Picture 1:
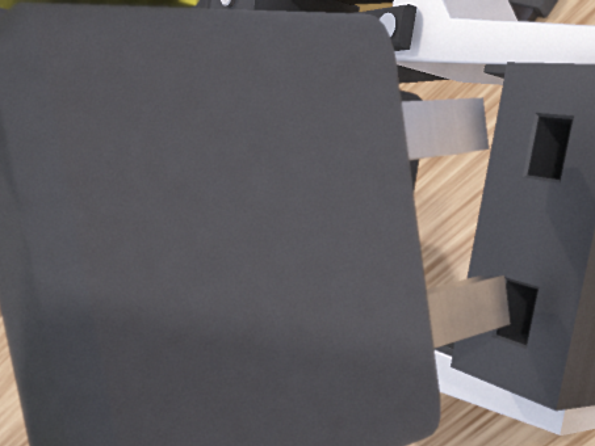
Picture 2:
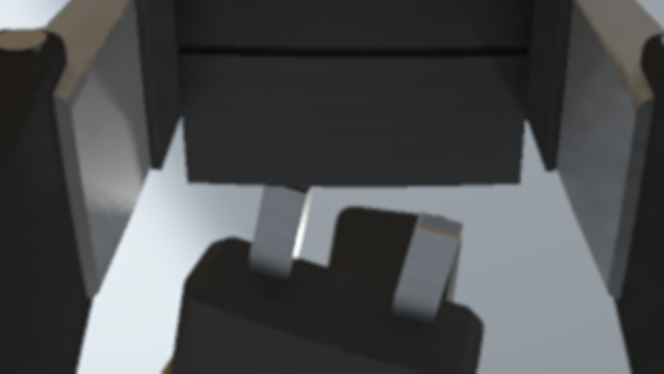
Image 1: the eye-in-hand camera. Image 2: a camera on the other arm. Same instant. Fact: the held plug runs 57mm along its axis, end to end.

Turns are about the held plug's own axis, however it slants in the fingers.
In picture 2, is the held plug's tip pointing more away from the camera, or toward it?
toward
